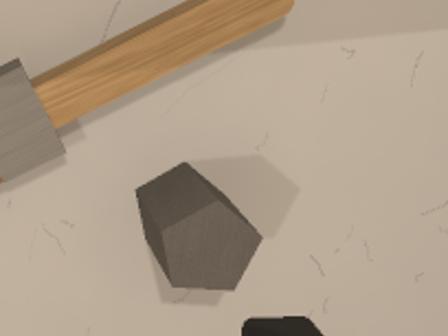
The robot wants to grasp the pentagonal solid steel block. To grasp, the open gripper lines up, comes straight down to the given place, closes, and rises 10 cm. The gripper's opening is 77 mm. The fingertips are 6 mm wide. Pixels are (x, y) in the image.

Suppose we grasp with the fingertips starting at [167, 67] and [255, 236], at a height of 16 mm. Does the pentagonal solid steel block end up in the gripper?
No
